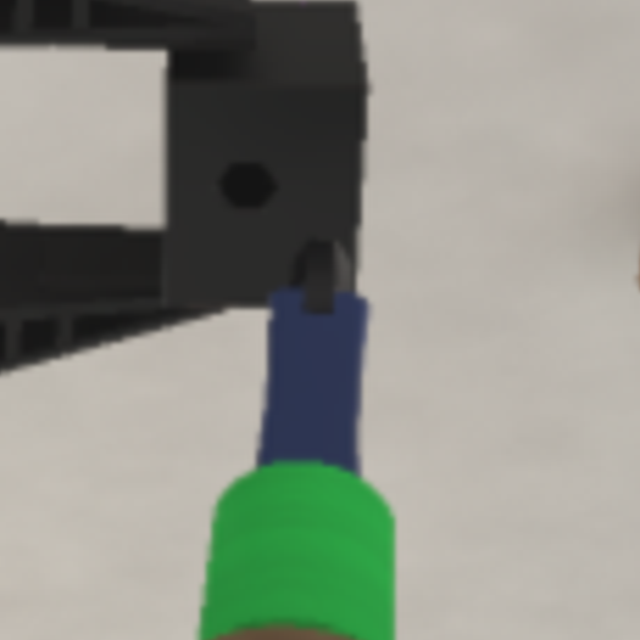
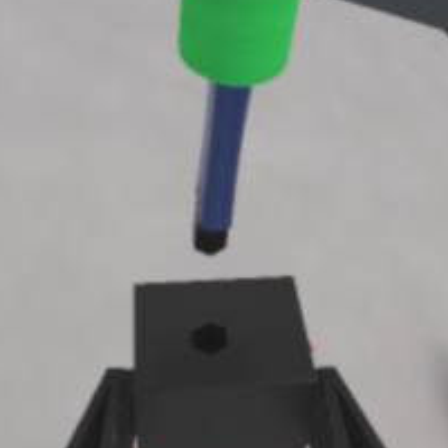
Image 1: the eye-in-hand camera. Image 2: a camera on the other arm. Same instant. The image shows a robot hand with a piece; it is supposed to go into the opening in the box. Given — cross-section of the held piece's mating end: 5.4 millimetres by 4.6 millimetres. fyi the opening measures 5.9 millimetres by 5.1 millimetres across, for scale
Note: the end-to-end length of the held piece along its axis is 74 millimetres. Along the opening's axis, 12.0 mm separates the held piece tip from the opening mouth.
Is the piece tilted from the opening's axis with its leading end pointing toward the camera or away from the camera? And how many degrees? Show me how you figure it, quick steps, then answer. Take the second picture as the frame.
If it were straight, the piece would be seen about 45° from end-on
It's seen about 40° from end-on
Its back end leans 45 - 40 = 5° toward the camera, so its leading end points away from the camera
Answer: Away, 5°

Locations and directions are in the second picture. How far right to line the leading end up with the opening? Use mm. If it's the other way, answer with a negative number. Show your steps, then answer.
Leading end at [208, 243], opening at [209, 337]
Gap along the axis ≈ 12.0 mm
Pushed straight in, it lands at [207, 300]
Its miss has a component of 2.7 px left
Scale that way ≈ 6.8 px/mm
Offset = 2.7 / 6.8 = 0.4 mm
Answer: +0.4

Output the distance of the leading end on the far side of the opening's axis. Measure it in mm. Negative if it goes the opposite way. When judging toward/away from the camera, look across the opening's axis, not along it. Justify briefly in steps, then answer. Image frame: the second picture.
The second picture: leading end at [208, 243], opening at [209, 337]
The first picture: leading end at [322, 259], opening at [246, 186]
Let g be the gap along the axis, d the offset away from the second picture's camera, and s the offset to the right in the second picture
s ≈ -0.4 mm
In the second picture it looks 12.7 mm out along the axis: 0.61 g + 0.79 d = 12.7
In the first picture it looks 6.7 mm across the axis (right is positive): 0.99 d - 0.13 s = 6.7
Solving: g = 12.1 mm, d = 6.7 mm
Answer: +6.7

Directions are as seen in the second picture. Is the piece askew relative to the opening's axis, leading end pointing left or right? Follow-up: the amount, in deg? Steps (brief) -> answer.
Leading end at [208, 243]
30 mm back along its center line: [230, 73]
If it were straight, that would be at [212, 61]
The difference has a component of 17.5 px right
At about 8.6 px/mm, that's 17.5 / 8.6 = 2.0 mm
Its back end leans asin(2.0 / 30) = 4° that way, so its leading end points left
Answer: Left, 4°
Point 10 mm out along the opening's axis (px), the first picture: [247, 242]
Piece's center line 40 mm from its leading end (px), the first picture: [299, 592]
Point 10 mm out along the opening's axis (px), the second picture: [210, 290]
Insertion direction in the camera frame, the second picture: [-0.01, 0.82, 0.58]
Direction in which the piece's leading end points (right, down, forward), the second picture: [-0.08, 0.77, 0.64]
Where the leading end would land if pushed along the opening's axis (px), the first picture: [317, 190]

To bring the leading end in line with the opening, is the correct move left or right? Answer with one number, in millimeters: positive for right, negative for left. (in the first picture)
-6.7

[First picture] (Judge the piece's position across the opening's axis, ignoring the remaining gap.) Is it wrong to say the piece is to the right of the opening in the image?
No
